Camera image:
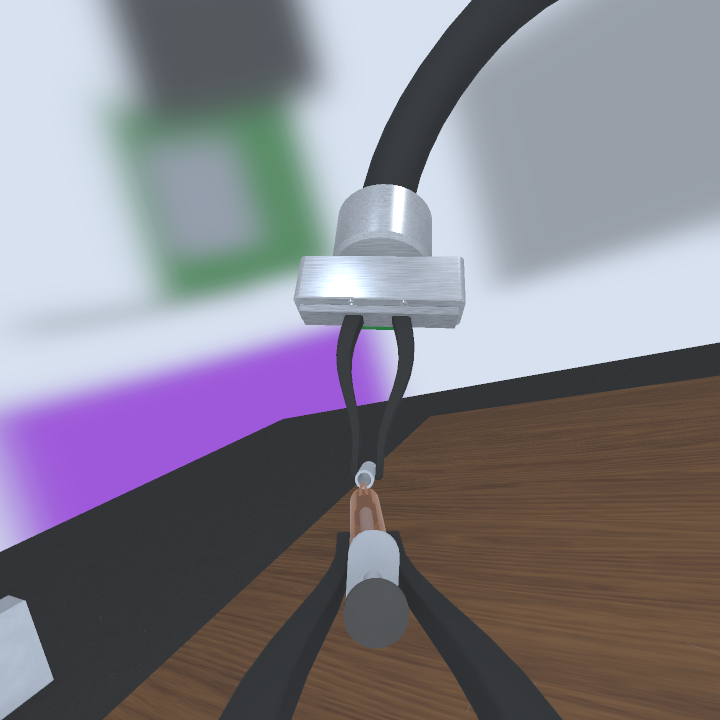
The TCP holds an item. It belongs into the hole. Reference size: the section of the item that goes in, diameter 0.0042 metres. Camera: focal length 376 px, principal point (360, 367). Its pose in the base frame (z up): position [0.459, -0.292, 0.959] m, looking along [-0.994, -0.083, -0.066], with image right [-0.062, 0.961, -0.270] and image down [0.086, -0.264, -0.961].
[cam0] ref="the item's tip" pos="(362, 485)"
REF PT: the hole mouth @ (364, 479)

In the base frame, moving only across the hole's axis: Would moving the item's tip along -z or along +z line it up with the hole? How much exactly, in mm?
1.2 mm +z
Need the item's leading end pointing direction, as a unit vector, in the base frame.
[-0.99, -0.11, -0.09]
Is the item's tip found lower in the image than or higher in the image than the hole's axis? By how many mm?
1.3 mm lower
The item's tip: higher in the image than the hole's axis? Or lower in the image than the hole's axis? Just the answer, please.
lower
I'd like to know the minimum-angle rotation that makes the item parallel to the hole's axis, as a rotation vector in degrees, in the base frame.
[1, -5, -6]
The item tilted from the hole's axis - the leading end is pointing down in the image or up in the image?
up
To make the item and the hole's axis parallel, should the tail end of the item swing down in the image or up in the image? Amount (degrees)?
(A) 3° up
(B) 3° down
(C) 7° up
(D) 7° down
A
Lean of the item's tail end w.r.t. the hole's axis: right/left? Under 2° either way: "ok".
right
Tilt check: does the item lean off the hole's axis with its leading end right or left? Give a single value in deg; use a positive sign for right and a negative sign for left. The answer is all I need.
-8
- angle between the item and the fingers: 0°
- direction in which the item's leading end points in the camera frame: [-0.02, 0.03, 1.00]
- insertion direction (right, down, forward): [0.11, 0.08, 0.99]
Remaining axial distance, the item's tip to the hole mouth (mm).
Unclear from nearly end-on: probably 0 to 21 mm. A look from the side would settle it.
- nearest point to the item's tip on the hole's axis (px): (362, 482)
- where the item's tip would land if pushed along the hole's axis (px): (364, 482)
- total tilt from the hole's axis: 8°
